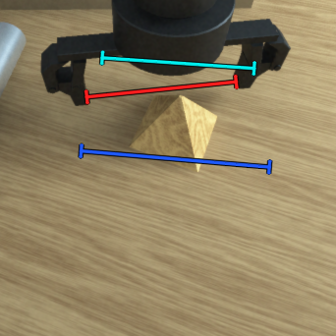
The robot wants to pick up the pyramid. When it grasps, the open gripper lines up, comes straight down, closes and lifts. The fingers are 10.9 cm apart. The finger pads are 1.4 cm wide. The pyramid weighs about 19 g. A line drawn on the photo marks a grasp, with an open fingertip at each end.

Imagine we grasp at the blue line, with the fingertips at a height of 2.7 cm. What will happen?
The fingers miss it, and close on air.
